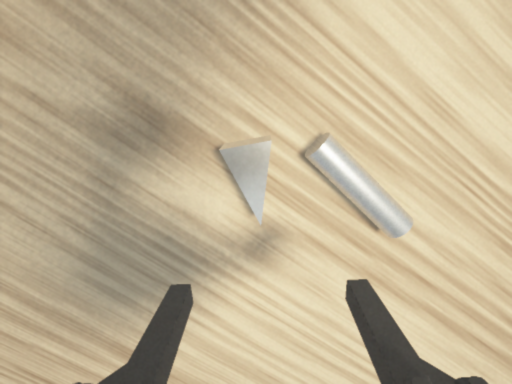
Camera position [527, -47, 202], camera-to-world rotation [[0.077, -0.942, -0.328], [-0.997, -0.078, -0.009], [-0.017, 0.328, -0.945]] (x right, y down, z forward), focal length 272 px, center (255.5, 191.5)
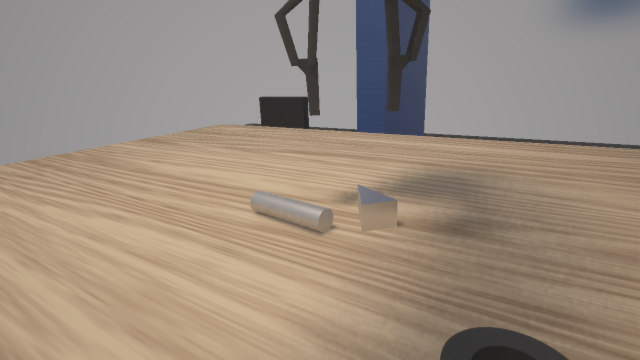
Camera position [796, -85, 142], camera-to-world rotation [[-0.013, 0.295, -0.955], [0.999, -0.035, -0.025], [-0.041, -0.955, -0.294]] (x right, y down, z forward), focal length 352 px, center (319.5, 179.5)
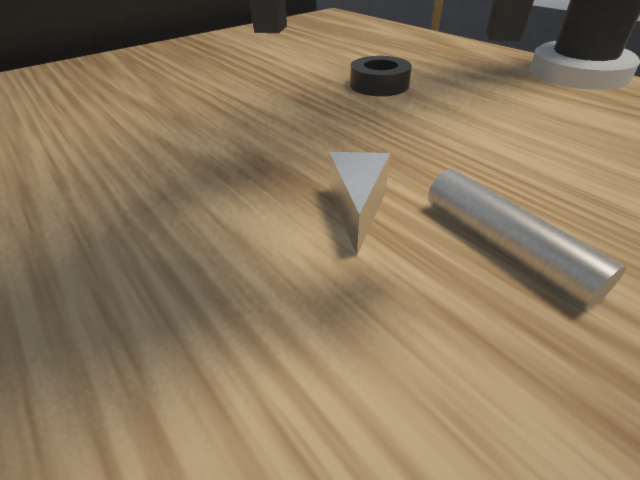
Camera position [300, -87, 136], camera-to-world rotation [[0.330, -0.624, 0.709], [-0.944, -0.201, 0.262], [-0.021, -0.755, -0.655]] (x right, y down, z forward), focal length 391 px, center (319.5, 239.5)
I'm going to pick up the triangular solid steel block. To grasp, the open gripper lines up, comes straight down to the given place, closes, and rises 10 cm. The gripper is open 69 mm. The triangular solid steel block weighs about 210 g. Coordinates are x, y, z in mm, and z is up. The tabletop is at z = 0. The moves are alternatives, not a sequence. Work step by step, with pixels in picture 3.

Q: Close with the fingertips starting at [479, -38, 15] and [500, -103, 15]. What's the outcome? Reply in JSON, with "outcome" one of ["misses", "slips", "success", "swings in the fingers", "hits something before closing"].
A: Open fingertips: [347, 185] and [472, 184]
Their height above the table: 15 mm
Way in: a finger hits the triangular solid steel block at [339, 174].
Answer: {"outcome": "hits something before closing"}

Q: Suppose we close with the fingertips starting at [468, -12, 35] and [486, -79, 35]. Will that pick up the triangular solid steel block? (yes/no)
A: Open fingertips: [294, 156] and [428, 158]
Their height above the table: 35 mm
Way in: clear.
Between the pads: nothing. They close 9 mm short of it.
Answer: no

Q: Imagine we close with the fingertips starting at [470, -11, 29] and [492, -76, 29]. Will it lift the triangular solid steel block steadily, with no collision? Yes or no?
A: Open fingertips: [295, 163] and [424, 162]
Their height above the table: 29 mm
Way in: clear.
Between the pads: nothing. They close 3 mm short of it.
Answer: No

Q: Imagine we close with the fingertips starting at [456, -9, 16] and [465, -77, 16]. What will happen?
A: Open fingertips: [283, 197] and [414, 211]
Their height above the table: 16 mm
Way in: clear.
The fingers overlap it by 10 mm from their tips.
Width at the pads: 15 mm
Once gripped, the pads press on it about 15° from head-on.
Weight: about 210 g
Center of mass: [358, 190], 18 mm horizontally from the middle of where it's gripped
The pads can hold that.
Answer: It's held firmly, and lifts cleanly.
